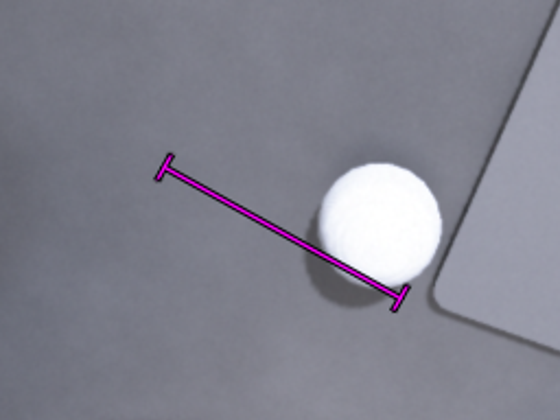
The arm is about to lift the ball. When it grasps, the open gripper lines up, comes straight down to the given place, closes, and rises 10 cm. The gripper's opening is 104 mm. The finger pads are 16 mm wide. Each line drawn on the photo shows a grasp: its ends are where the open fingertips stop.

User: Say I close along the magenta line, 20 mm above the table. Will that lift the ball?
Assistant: No
